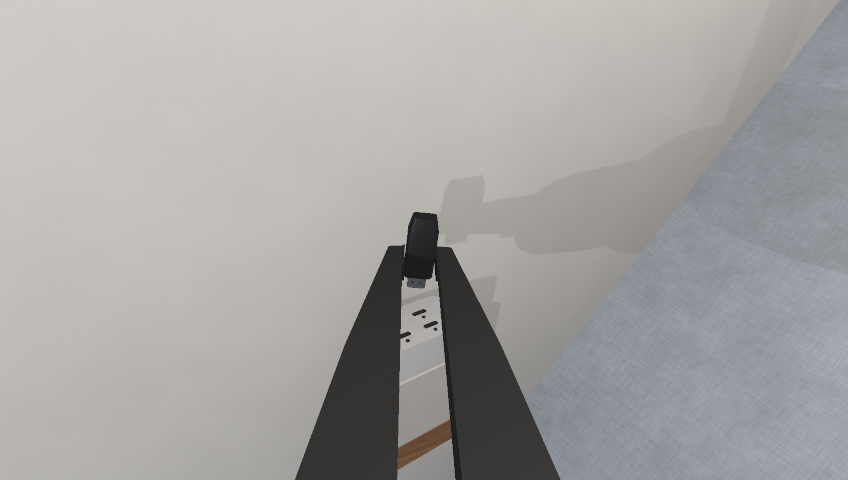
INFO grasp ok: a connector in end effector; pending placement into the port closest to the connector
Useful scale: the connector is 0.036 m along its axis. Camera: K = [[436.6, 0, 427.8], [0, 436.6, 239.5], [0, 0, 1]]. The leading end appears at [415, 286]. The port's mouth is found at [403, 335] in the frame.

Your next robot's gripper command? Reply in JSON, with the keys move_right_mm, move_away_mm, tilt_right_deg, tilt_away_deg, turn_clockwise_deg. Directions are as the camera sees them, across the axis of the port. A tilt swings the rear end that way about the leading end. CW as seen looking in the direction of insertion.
{"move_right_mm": -4.1, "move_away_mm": 0.7, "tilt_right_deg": -2, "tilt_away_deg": -1, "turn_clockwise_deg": -32}

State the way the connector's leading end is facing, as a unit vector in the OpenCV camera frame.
[-0.12, 0.86, 0.49]

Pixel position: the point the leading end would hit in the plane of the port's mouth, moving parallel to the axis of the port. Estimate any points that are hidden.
[411, 337]

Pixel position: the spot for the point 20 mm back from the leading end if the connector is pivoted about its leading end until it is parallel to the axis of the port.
[419, 249]

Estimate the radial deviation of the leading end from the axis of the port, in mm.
4
